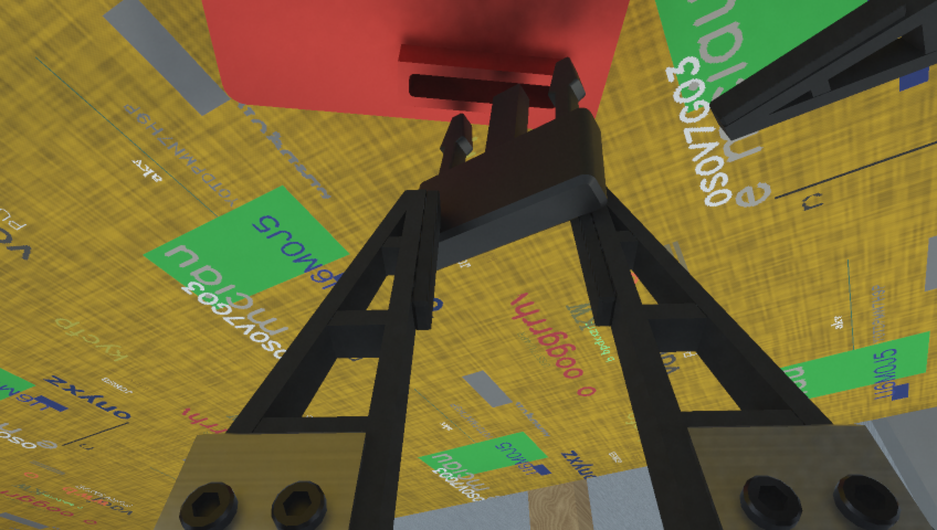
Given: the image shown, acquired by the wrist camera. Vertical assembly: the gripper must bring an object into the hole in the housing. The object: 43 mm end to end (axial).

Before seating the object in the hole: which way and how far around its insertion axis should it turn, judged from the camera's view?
clockwise 38°
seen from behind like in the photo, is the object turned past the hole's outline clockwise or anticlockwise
anticlockwise
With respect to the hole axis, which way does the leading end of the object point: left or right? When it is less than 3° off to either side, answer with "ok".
right
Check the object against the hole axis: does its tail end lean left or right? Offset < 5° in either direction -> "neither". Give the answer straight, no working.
left
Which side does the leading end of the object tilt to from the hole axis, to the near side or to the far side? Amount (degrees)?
0°
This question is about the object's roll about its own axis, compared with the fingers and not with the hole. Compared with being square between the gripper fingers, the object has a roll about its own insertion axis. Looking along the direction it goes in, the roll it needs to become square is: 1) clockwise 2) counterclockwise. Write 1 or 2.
1
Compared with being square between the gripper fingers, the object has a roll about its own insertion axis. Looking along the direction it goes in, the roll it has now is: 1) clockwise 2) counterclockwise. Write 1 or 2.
2
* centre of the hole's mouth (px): x=484, y=91
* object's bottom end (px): x=511, y=97
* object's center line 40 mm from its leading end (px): x=497, y=220
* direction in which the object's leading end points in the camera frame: [0.11, -0.73, 0.68]
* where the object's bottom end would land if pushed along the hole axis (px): x=510, y=87
